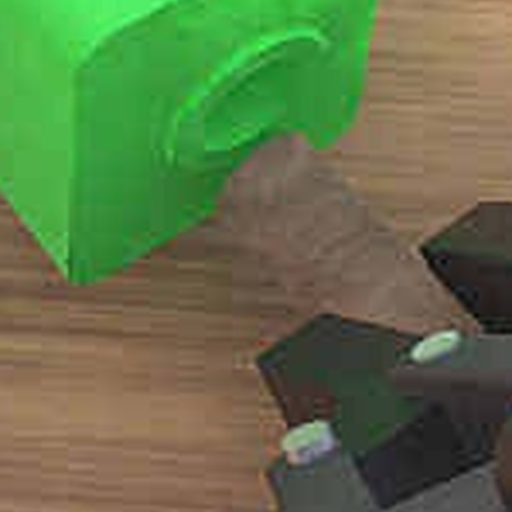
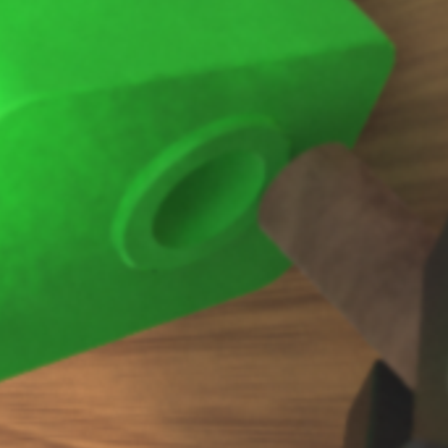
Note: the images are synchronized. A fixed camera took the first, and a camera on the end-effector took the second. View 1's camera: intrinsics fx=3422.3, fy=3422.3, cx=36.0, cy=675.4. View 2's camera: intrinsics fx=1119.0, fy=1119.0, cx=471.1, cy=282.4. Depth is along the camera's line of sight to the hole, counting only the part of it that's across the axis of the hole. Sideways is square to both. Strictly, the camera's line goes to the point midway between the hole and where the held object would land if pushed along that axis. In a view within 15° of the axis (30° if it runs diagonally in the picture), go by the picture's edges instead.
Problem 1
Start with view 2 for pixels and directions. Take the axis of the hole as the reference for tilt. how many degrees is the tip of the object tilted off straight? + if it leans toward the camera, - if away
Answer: -2°

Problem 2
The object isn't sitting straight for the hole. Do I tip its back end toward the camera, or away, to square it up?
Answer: Away

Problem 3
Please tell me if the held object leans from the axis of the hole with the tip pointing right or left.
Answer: left

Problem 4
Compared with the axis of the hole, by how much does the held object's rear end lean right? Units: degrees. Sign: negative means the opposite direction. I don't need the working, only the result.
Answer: +2

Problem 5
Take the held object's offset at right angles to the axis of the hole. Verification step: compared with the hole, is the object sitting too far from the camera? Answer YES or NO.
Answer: YES

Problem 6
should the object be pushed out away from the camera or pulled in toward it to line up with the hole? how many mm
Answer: pulled in toward the camera, 6.8 mm
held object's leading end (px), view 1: [260, 174]
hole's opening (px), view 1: [251, 105]
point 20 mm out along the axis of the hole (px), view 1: [372, 252]
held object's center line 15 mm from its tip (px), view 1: [355, 277]
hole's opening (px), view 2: [210, 200]
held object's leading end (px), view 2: [306, 189]
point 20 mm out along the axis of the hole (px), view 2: [341, 356]
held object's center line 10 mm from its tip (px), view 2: [370, 255]
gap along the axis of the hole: 2.0 mm
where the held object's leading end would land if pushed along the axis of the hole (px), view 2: [293, 175]
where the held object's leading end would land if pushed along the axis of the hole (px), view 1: [248, 159]

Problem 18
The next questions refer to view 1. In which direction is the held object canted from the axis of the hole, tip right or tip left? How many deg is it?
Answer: 3° left

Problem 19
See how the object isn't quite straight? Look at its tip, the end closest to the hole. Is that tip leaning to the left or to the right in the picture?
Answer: Left
